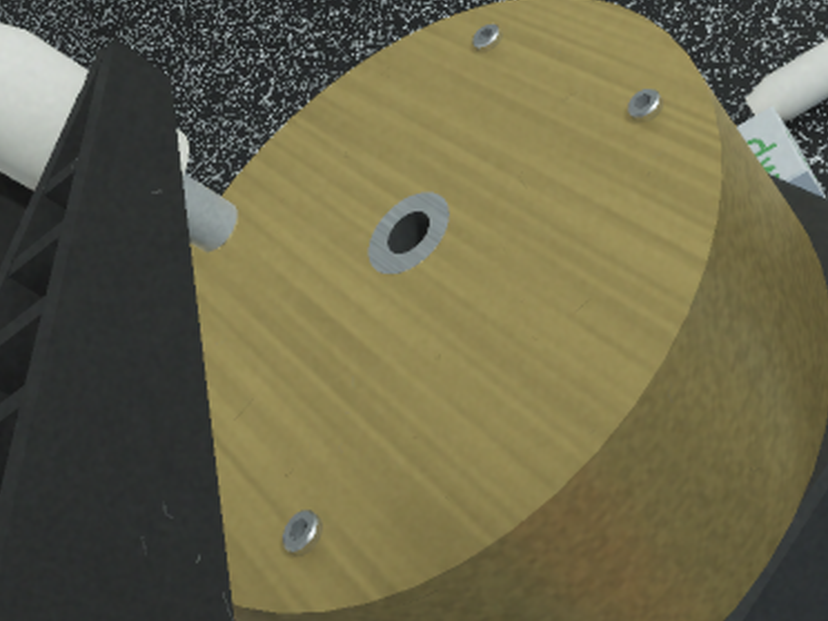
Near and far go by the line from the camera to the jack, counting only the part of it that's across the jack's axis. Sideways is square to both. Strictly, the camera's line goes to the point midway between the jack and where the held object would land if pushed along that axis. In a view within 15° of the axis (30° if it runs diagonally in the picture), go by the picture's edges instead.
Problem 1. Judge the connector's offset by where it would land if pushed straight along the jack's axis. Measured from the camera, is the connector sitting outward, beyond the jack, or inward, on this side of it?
Inward
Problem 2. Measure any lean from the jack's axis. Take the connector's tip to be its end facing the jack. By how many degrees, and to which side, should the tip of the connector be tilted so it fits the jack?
10.6° to the left
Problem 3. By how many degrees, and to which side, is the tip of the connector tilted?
10.6° to the right
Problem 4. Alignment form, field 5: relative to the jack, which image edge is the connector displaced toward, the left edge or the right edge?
Left edge
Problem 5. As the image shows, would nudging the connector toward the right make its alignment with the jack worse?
No
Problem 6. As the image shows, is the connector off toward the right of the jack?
No
